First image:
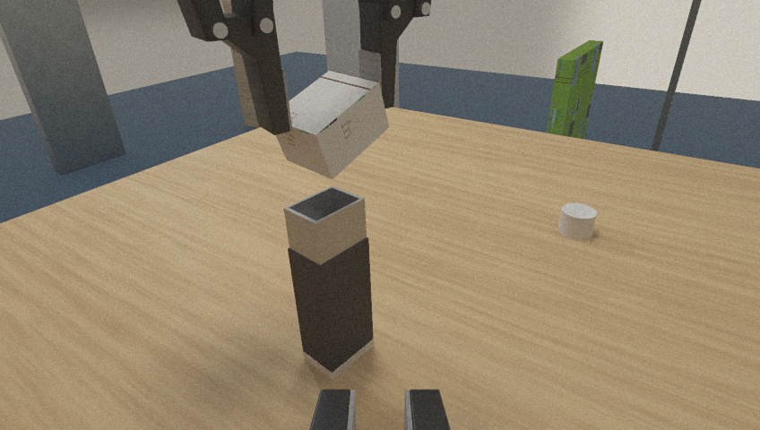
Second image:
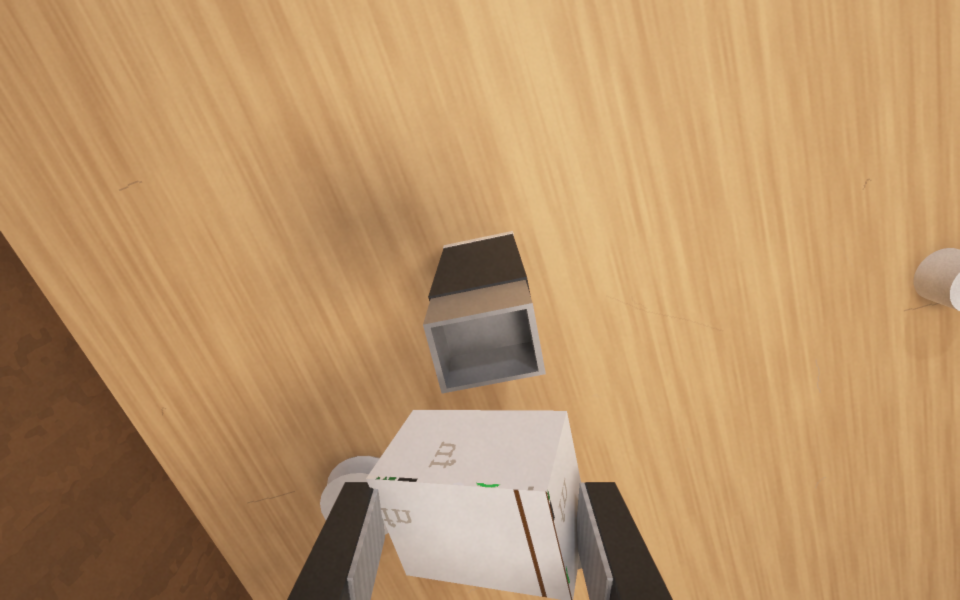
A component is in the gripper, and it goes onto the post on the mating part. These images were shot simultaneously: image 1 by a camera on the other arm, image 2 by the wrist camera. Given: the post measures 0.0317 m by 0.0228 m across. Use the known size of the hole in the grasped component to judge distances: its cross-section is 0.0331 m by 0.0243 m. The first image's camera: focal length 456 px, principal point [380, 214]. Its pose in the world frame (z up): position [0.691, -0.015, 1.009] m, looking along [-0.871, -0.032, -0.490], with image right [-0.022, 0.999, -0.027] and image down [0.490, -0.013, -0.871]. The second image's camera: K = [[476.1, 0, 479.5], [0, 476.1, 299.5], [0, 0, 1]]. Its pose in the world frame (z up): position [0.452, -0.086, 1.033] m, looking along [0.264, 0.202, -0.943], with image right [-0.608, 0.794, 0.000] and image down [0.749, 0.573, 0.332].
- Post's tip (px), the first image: [324, 203]
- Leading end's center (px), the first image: [338, 144]
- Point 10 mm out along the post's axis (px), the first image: [322, 184]
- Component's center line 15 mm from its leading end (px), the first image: [328, 115]
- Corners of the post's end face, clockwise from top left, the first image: [283, 208], [332, 185], [364, 198], [315, 223]
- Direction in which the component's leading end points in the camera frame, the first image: [0.20, 0.68, 0.70]
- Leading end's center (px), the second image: [498, 458]
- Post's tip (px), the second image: [485, 349]
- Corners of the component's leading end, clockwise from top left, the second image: [413, 409], [567, 409], [586, 508], [444, 496]
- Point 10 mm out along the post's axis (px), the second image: [485, 365]
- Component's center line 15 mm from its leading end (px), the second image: [478, 509]
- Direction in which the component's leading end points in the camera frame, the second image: [0.31, -0.43, 0.85]
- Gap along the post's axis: 33 mm
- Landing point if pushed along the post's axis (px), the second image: [494, 387]
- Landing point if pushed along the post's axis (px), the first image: [343, 211]
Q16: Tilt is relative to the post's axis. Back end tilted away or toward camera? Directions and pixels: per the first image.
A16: toward
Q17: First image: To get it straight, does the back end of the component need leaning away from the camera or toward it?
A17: Away from the camera
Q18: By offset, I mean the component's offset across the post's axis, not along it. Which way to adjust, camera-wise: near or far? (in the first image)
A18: Far.
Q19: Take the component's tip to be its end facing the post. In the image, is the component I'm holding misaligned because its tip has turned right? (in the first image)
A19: Yes
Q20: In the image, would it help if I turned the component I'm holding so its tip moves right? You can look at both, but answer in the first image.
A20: No
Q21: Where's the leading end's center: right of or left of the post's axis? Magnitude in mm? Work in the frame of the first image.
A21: 8 mm right
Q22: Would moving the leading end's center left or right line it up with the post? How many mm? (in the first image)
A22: 8 mm left
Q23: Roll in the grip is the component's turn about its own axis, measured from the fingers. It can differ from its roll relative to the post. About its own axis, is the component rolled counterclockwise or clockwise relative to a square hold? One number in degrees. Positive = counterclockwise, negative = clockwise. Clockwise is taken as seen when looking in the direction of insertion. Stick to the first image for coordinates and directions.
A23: 14.0
